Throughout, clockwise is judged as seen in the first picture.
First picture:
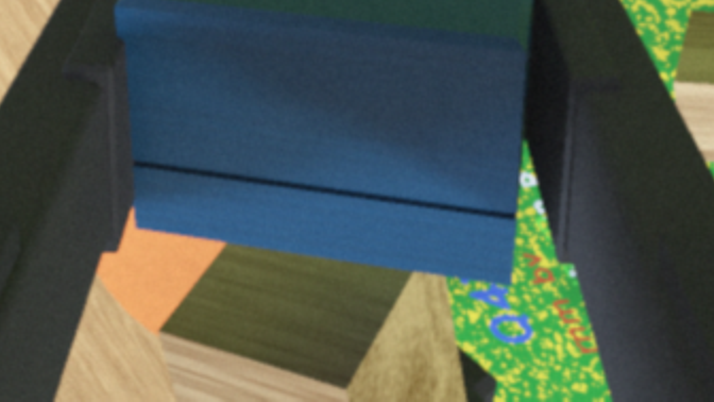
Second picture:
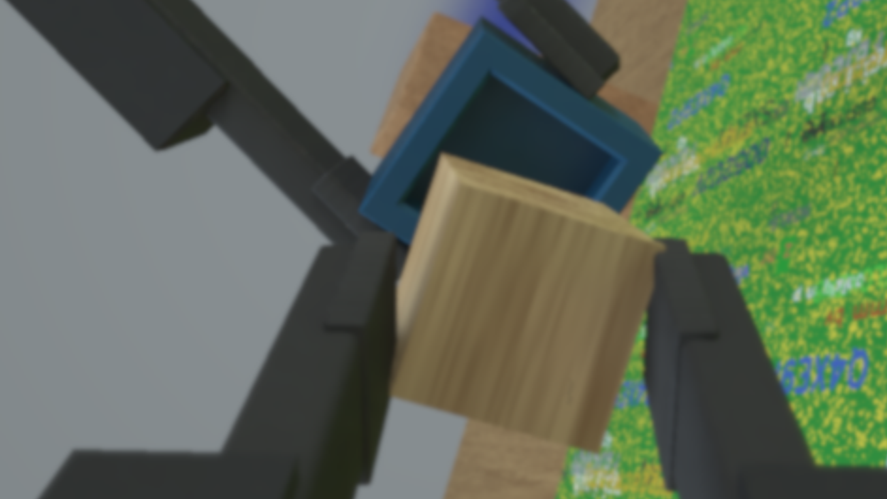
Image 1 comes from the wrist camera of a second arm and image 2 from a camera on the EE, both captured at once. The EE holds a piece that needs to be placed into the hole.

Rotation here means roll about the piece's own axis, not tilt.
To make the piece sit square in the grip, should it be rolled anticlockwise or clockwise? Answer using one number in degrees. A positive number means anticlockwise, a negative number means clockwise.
-17
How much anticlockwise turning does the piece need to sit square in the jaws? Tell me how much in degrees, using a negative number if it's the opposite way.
-17
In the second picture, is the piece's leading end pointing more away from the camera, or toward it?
Away
